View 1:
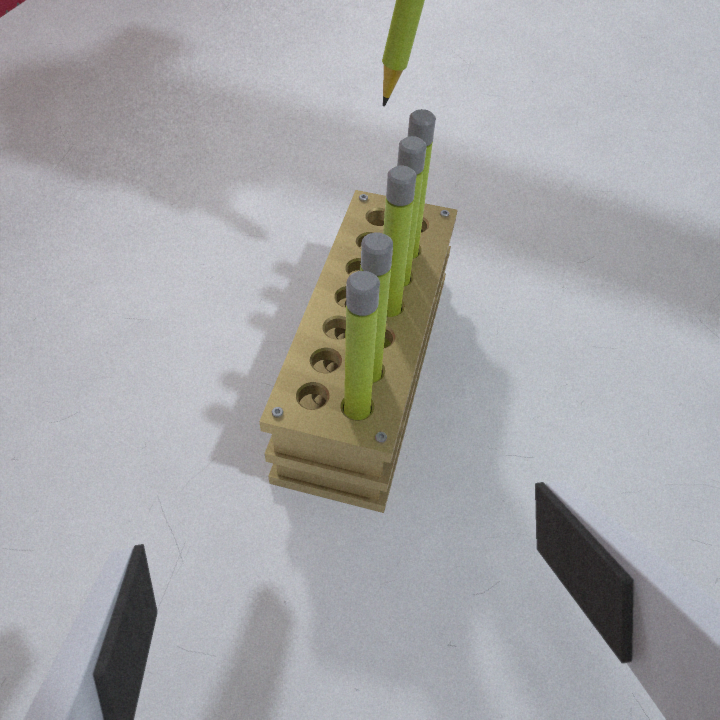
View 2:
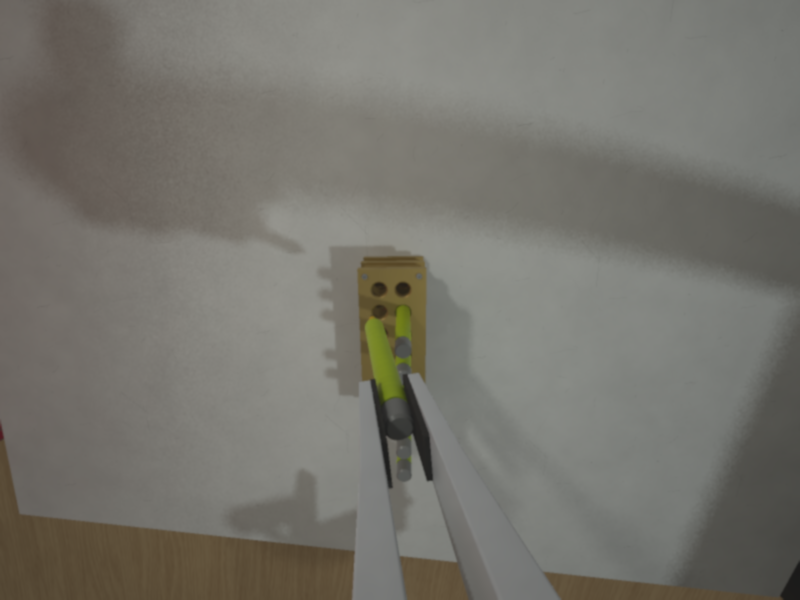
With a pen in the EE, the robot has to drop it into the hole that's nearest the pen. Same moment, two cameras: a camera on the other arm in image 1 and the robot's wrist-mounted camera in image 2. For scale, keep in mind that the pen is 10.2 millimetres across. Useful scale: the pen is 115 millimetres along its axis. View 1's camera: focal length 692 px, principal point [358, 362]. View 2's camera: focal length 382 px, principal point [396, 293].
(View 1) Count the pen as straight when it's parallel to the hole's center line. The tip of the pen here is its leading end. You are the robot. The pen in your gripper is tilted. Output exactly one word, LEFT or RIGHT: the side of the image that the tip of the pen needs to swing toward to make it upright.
RIGHT
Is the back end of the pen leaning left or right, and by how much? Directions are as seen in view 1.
Right, 9°
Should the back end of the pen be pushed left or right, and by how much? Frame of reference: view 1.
Left, 9°
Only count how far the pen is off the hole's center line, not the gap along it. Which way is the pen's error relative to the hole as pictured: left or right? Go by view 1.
Left
